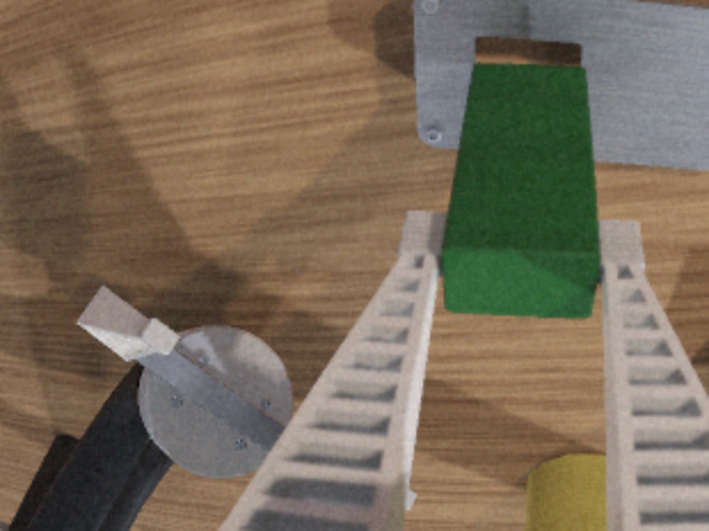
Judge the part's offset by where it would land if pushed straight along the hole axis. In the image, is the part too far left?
No

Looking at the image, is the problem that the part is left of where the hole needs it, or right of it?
It's right of it.

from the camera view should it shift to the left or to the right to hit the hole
to the left

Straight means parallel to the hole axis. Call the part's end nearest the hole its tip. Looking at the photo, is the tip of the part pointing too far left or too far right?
It's pointing too far left.

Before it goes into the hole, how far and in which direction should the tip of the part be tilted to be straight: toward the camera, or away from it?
3° away from the camera
